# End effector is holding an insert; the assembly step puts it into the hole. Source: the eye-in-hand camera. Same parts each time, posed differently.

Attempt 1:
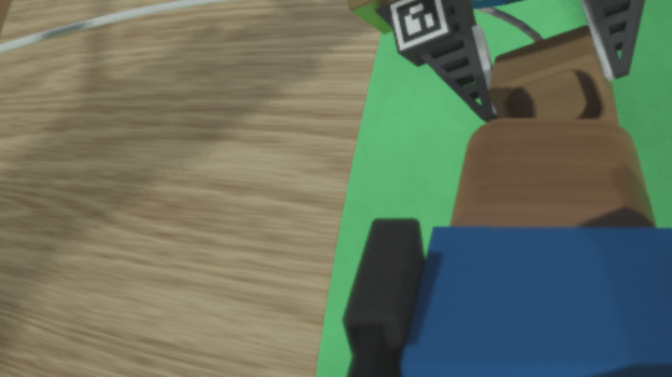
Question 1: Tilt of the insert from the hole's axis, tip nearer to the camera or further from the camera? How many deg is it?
Further, 3°

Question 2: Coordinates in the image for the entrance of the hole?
(554, 108)

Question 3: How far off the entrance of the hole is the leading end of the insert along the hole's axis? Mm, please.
26.8 mm

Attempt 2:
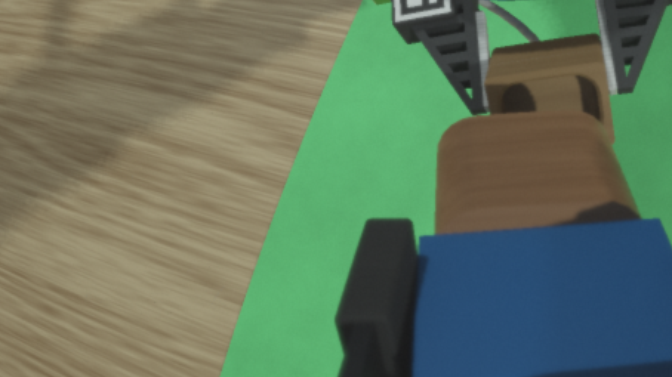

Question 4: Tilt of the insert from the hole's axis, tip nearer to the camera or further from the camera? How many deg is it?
Nearer, 1°

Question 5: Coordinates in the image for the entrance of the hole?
(550, 112)

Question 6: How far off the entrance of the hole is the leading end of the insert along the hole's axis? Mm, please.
14.6 mm

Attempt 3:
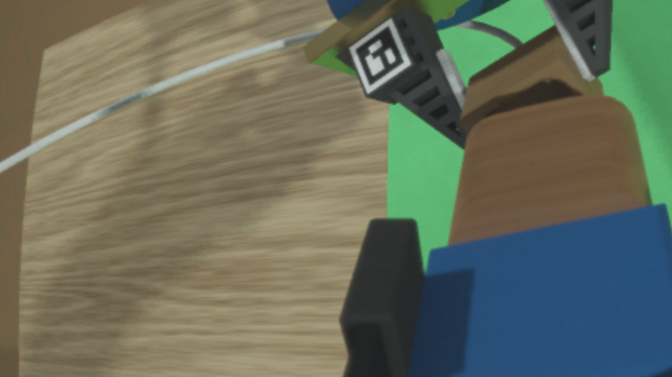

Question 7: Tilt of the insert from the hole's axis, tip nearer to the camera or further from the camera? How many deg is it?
0°

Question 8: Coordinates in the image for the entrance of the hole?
(534, 124)

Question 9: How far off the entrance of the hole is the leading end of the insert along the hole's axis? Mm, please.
8.7 mm

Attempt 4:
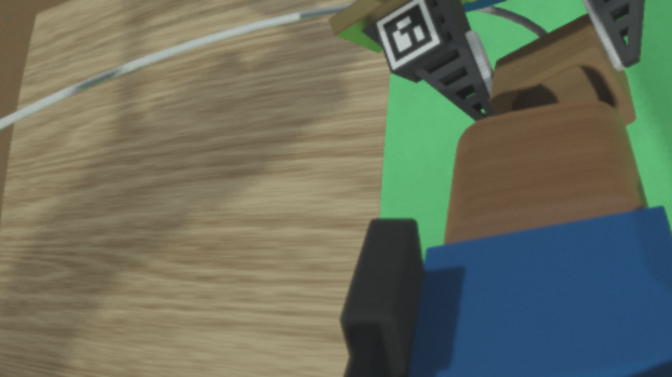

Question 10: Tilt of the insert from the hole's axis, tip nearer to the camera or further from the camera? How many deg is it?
Further, 1°

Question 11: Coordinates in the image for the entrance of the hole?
(563, 110)

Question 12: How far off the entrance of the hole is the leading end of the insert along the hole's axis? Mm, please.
11.7 mm

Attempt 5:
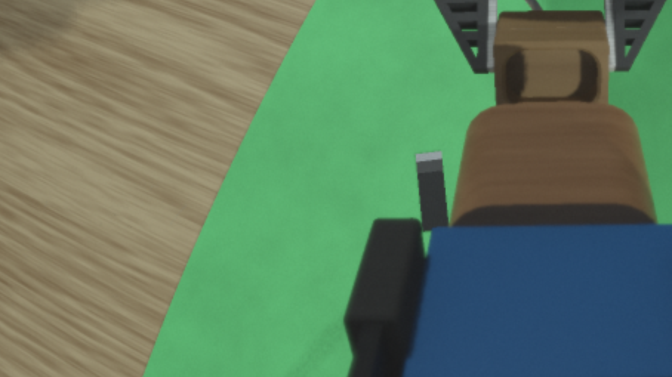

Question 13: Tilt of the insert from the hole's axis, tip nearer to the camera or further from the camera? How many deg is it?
0°

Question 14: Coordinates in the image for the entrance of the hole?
(551, 81)

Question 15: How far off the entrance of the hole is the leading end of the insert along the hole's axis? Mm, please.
26.8 mm

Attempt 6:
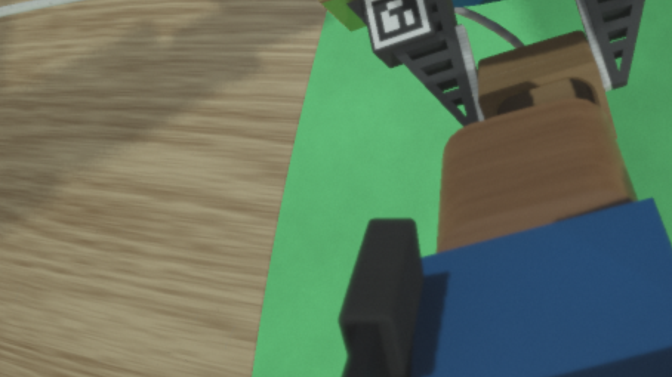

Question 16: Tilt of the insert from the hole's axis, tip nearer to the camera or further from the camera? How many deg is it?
0°

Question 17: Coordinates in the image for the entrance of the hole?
(549, 119)

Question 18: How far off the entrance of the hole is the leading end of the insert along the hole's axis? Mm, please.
10.5 mm

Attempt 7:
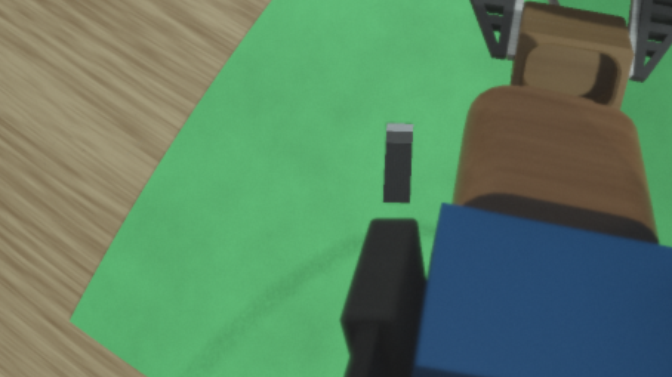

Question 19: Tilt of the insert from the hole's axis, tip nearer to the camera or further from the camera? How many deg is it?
Nearer, 2°

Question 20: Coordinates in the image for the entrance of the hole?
(570, 79)

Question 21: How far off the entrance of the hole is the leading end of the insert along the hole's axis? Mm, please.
26.9 mm

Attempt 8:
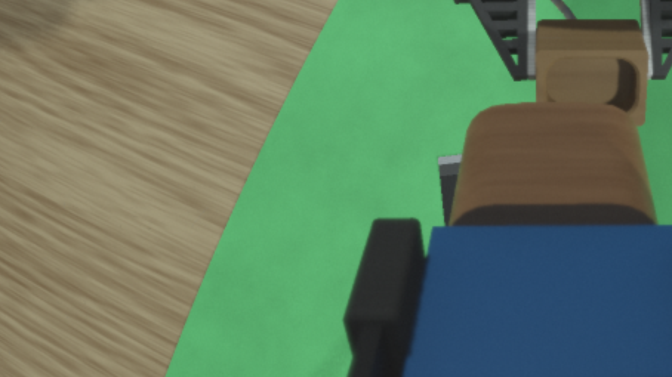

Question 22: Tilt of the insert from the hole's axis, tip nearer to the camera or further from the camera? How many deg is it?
0°

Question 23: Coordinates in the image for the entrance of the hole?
(591, 89)

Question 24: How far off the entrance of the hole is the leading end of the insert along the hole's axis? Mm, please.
29.9 mm
